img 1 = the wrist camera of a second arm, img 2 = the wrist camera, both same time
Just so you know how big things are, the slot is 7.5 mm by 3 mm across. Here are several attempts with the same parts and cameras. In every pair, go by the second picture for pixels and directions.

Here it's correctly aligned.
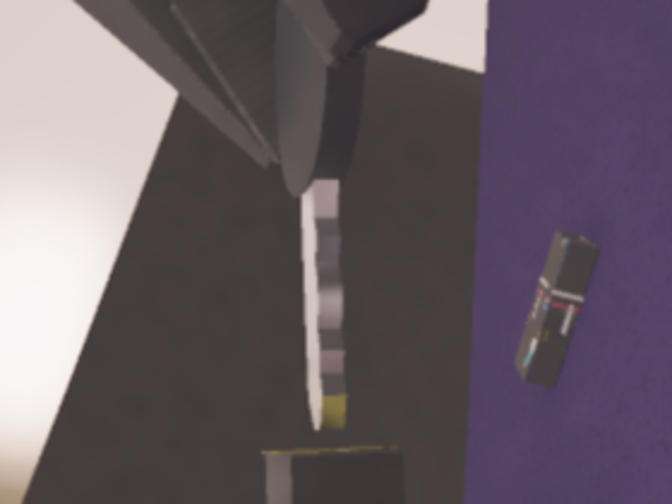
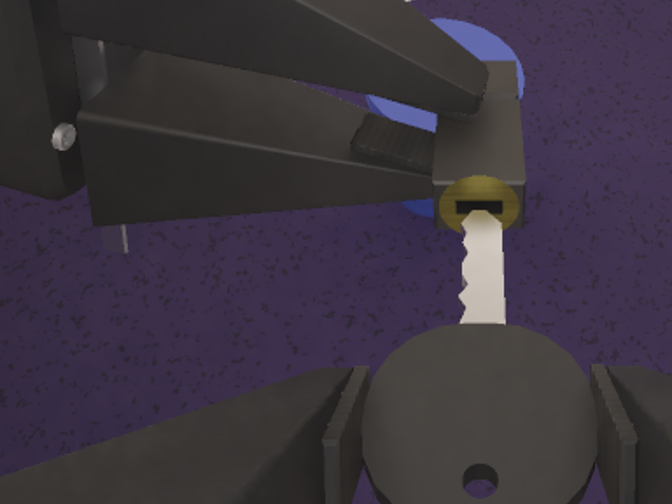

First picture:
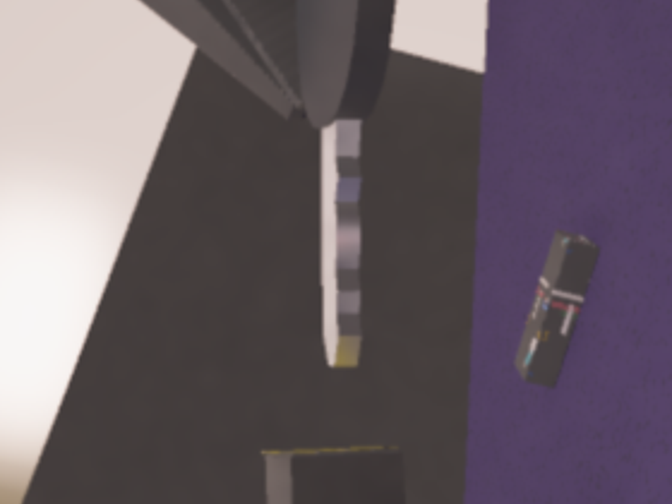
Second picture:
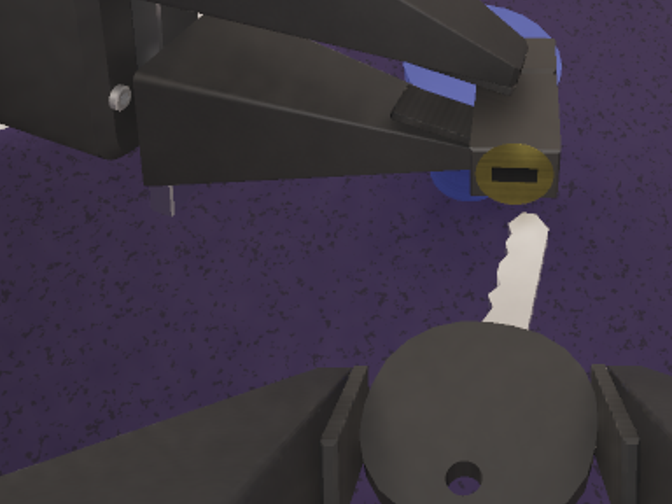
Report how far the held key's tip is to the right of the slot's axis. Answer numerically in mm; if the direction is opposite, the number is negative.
+2.5

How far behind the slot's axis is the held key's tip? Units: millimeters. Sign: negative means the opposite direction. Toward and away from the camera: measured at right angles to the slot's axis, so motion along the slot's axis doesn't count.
+2.2

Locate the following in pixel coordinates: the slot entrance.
(514, 174)

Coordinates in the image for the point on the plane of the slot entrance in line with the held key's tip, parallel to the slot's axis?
(529, 185)

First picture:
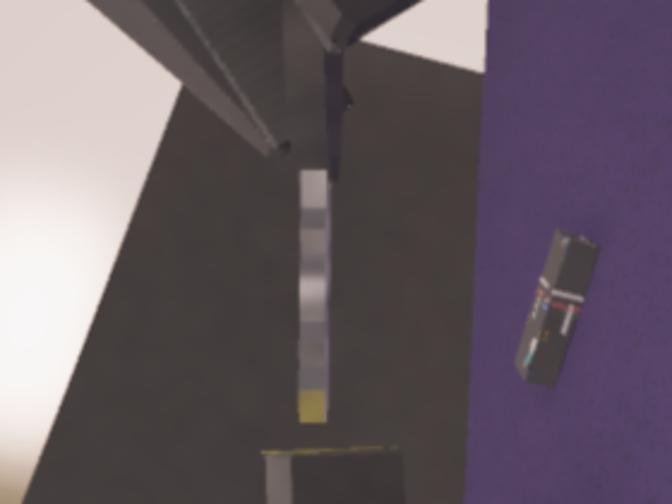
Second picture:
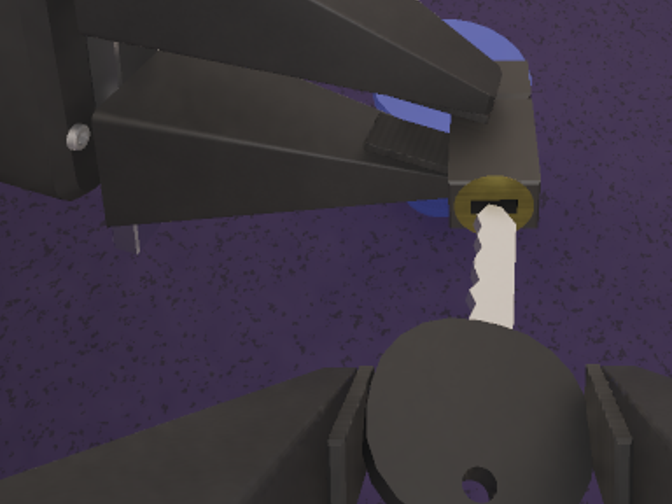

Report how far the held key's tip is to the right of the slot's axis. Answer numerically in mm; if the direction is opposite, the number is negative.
-0.1

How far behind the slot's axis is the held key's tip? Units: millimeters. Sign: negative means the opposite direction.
-1.6

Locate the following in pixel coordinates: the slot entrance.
(494, 206)

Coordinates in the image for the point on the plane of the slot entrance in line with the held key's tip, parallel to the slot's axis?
(492, 199)

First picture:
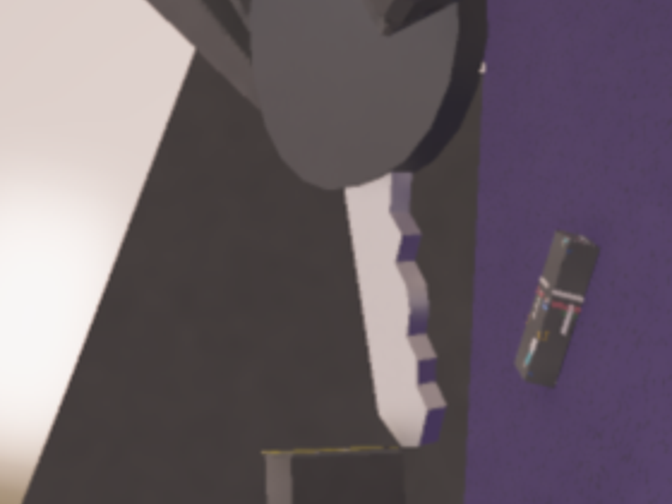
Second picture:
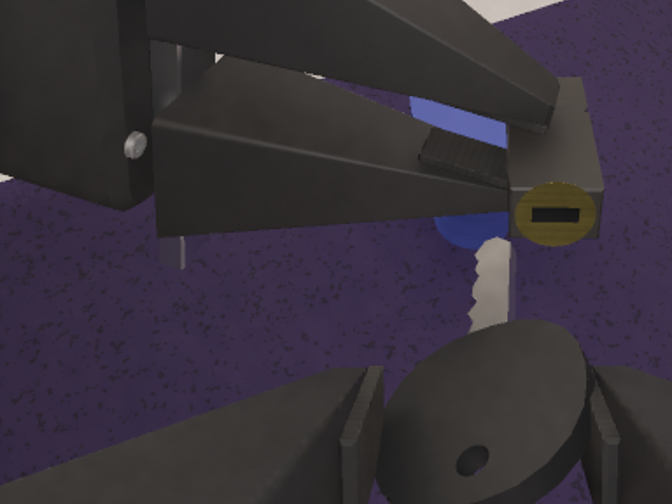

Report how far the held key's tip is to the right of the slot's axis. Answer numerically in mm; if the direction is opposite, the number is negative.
-10.0

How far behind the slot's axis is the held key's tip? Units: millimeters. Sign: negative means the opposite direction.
+5.2

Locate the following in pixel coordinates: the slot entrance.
(555, 215)

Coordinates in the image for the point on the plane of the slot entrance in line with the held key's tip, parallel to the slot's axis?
(494, 243)

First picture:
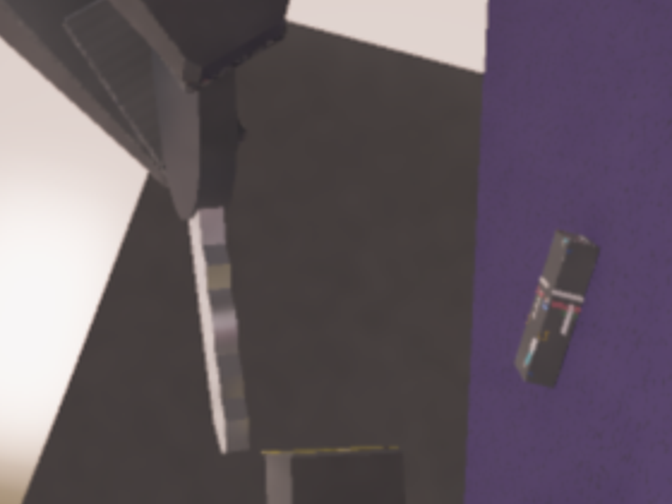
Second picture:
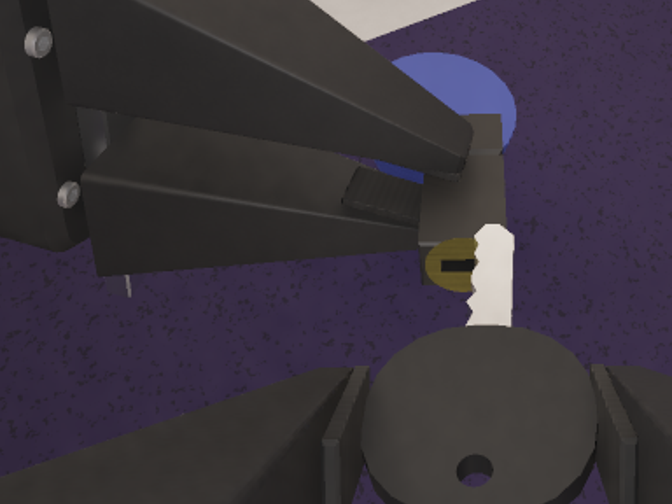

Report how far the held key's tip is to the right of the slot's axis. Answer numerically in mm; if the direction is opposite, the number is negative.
+4.8

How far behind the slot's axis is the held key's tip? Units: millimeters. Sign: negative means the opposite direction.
-8.4

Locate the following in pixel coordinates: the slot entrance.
(463, 265)

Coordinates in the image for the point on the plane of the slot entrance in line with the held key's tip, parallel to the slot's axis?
(492, 228)
